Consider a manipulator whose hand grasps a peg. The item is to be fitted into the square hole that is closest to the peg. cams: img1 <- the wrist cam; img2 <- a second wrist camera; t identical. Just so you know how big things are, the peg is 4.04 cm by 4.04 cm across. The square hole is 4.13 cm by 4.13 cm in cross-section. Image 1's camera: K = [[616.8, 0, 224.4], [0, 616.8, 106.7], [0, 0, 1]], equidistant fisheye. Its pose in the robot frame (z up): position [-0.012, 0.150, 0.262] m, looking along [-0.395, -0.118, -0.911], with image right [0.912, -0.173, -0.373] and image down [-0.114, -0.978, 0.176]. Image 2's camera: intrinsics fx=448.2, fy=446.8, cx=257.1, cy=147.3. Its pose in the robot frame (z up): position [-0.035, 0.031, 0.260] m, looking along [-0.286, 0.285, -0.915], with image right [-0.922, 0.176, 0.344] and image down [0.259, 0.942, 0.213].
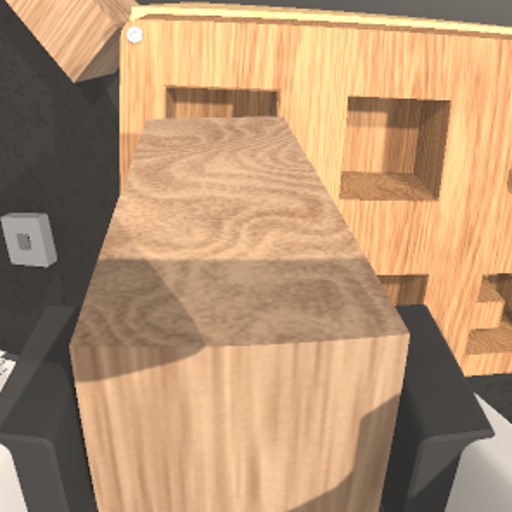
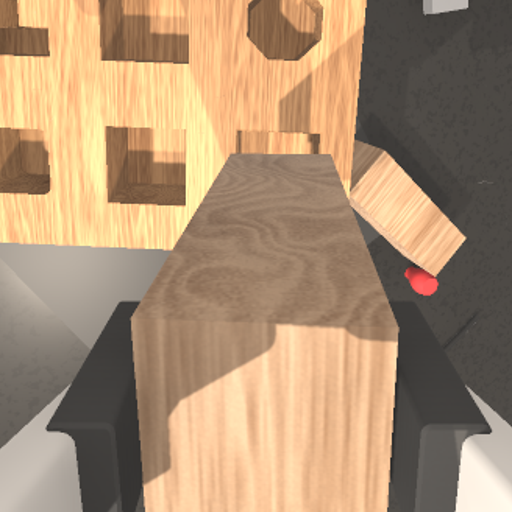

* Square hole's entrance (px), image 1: x=219, y=144
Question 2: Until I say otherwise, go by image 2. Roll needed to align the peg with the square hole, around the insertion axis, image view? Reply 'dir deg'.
cw 3
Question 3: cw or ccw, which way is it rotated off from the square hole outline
ccw
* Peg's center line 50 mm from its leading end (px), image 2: x=276, y=254
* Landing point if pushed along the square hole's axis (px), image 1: x=219, y=143
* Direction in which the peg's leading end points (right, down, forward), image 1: [-0.04, -0.21, 0.98]
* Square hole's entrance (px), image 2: x=277, y=172
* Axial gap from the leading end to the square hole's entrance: 45 mm
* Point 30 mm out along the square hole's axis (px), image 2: x=279, y=190
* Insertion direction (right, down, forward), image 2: [0.02, -0.21, 0.98]
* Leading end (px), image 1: x=215, y=182
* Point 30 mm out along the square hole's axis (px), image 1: x=217, y=168
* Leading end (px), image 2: x=280, y=201
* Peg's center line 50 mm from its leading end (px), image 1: x=222, y=254
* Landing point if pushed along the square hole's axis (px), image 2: x=277, y=172
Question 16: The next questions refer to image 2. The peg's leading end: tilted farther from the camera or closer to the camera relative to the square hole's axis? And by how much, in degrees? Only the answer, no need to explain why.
Farther, 1°
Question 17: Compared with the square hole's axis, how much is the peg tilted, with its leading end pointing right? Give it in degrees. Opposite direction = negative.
3
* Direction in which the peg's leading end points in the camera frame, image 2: [0.07, -0.21, 0.98]
